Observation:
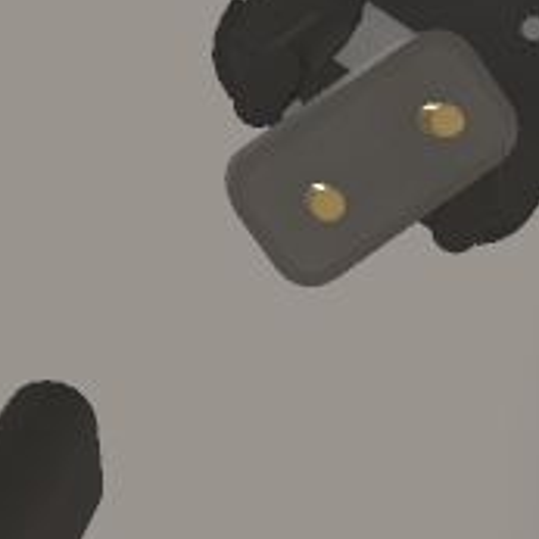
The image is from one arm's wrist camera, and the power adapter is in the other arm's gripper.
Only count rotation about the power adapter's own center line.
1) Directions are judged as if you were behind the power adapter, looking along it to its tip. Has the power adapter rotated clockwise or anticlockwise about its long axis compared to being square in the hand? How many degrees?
22 degrees anticlockwise
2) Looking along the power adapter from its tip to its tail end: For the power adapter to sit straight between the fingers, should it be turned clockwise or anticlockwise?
anticlockwise
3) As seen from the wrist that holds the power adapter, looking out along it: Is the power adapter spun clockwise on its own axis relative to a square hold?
no
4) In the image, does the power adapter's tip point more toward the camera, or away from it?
toward
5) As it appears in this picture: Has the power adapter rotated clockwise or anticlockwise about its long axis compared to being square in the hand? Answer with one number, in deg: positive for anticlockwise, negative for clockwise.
-22
